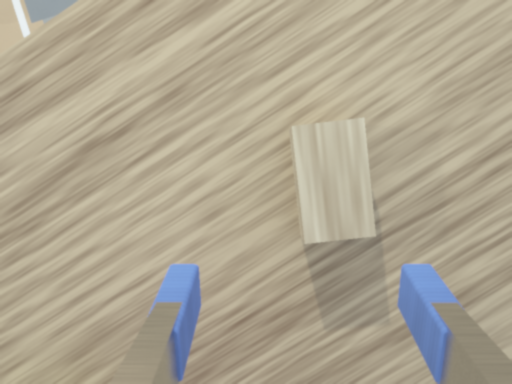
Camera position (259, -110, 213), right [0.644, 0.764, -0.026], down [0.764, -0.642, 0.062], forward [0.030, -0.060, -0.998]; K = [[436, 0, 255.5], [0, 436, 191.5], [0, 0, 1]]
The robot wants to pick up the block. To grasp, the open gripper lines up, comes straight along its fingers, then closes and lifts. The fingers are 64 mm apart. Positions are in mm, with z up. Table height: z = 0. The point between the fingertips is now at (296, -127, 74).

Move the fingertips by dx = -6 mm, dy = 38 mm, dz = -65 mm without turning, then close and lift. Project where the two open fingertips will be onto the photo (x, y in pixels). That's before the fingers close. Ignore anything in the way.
(274, 187) and (411, 186)

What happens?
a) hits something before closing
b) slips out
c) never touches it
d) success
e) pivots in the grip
d

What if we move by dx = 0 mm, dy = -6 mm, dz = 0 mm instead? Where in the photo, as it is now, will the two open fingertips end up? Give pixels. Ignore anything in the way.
(185, 298) and (383, 298)

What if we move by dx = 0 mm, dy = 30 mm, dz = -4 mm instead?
(269, 226) and (465, 225)

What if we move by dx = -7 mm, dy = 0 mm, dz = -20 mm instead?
(196, 257) and (371, 257)

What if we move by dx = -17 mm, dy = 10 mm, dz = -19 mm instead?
(200, 219) and (375, 219)

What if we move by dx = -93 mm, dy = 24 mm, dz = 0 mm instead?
(65, 13) and (268, 10)

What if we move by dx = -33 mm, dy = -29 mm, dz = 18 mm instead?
(40, 278) and (264, 278)

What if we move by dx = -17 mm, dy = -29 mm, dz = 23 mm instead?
(68, 330) and (302, 331)

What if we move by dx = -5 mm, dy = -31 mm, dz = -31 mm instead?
(145, 304) and (306, 304)
